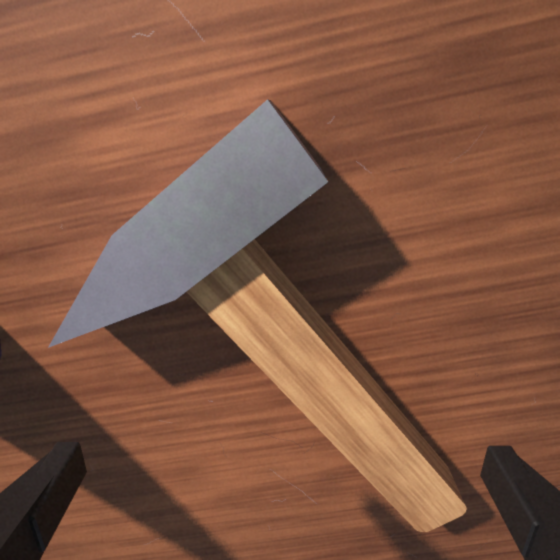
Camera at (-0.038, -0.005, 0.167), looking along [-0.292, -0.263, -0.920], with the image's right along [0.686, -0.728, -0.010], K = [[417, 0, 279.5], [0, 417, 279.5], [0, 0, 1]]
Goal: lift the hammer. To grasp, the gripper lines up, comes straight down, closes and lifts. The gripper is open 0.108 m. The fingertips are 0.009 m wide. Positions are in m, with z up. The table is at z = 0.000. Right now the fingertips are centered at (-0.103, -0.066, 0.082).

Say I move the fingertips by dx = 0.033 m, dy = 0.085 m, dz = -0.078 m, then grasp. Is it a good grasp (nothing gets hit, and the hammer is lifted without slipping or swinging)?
No.

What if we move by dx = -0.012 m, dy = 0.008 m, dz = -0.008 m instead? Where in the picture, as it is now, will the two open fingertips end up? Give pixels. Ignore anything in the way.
(51, 441) and (420, 444)

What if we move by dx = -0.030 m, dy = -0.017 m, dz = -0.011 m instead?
(94, 506) and (423, 509)
